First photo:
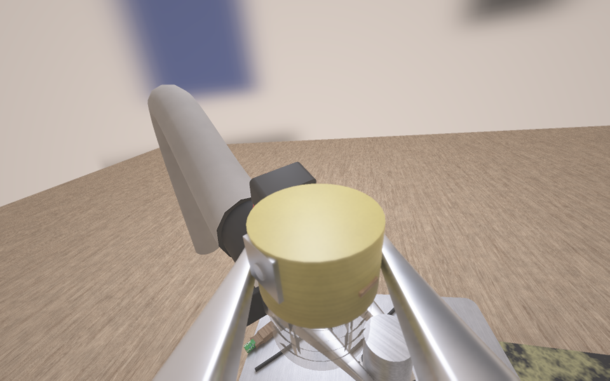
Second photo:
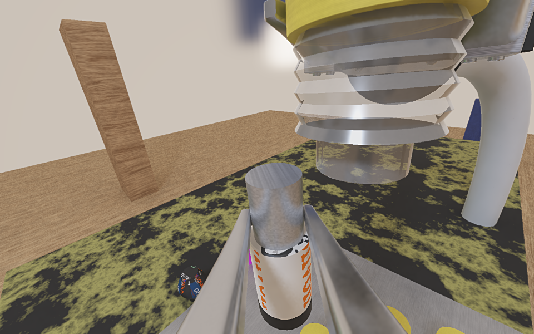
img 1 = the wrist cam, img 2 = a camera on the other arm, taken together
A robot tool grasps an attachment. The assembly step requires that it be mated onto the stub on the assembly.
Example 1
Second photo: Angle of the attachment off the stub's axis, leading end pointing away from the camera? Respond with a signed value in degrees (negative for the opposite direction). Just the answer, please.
-4

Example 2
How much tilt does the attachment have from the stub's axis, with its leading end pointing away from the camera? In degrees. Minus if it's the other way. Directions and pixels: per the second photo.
-4

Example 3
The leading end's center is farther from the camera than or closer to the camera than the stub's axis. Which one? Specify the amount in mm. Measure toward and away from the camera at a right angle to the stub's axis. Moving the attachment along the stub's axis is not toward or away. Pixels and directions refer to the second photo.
closer, 9.1 mm
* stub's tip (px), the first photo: (389, 335)
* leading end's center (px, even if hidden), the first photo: (321, 335)
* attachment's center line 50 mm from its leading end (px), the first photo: (316, 248)
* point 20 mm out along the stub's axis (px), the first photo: (391, 304)
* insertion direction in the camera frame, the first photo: [0.08, 0.91, 0.40]
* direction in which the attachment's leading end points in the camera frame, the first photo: [0.06, 0.89, 0.46]
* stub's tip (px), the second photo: (273, 174)
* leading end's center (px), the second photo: (358, 166)
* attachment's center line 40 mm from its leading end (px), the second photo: (371, 23)
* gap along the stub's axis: 7.3 mm
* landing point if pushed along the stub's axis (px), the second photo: (357, 185)
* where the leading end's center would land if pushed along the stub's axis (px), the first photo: (321, 346)
